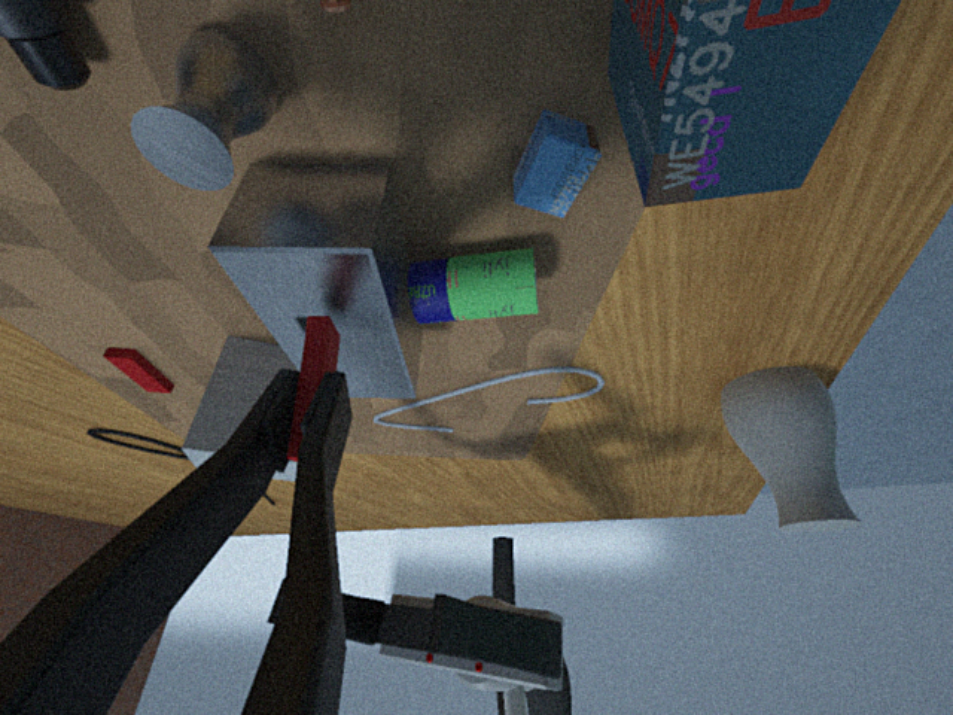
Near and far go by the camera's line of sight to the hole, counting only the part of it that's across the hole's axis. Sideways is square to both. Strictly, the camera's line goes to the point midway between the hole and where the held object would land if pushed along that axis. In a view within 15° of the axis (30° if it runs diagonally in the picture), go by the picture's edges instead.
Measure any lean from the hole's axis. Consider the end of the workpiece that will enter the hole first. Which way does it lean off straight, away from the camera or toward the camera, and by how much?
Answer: Toward the camera, 7°

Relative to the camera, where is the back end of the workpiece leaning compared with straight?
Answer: Away from the camera

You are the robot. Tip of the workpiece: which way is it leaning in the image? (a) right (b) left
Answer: b

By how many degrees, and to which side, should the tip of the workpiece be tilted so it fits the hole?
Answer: 7° to the right

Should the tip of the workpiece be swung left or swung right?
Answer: It should be swung right.

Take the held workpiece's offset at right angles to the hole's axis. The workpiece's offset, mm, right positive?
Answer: 2.4 mm

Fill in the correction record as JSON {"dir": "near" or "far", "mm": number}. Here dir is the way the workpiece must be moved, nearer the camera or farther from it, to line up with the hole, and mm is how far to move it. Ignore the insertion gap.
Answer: {"dir": "far", "mm": 15.4}

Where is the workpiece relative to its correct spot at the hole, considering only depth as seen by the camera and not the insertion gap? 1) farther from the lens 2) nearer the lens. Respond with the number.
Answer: 2

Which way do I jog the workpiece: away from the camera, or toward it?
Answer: away
